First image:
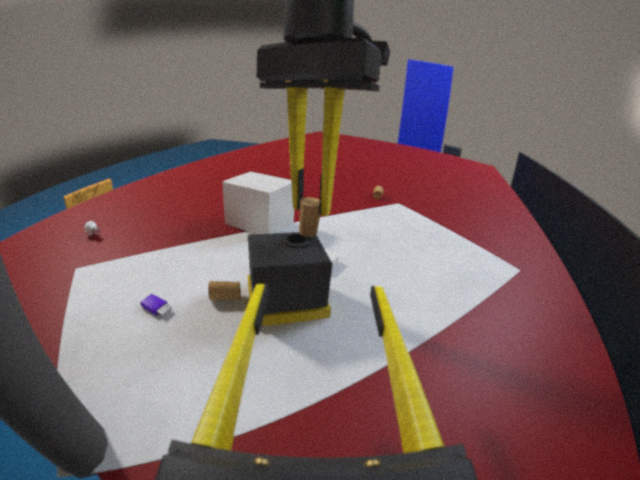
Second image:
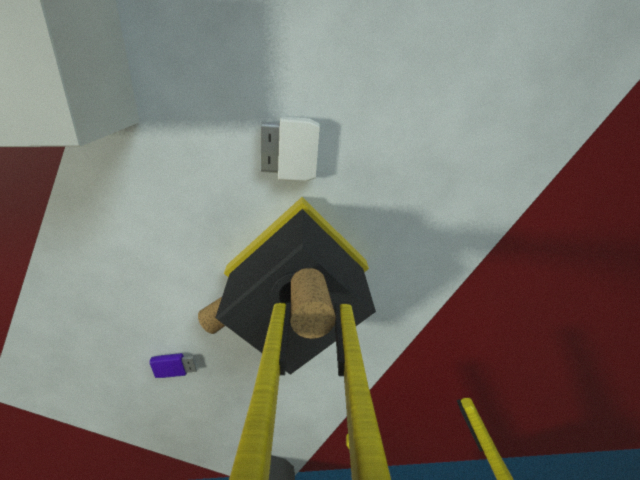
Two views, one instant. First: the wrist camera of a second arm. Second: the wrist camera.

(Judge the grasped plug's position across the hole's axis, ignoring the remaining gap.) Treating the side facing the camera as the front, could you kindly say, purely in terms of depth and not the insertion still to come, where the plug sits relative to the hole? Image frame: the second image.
In front of it
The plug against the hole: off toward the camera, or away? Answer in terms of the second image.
toward the camera
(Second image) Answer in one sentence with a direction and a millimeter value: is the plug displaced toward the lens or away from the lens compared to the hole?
It is displaced 10.9 mm toward the lens.
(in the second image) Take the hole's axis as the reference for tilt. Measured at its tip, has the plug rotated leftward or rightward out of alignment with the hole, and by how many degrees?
Leftward, 3°
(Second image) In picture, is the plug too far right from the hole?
Yes
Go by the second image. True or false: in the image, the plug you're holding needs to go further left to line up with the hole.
True
